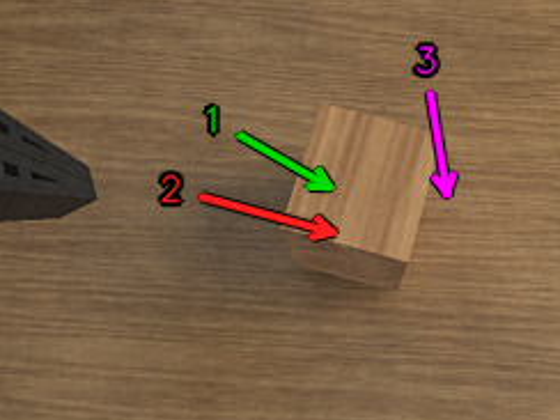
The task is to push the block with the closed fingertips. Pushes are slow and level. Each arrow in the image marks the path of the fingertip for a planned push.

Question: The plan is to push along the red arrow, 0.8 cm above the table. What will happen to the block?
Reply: It slides, and turns counterclockwise by about 15° (seen from above).
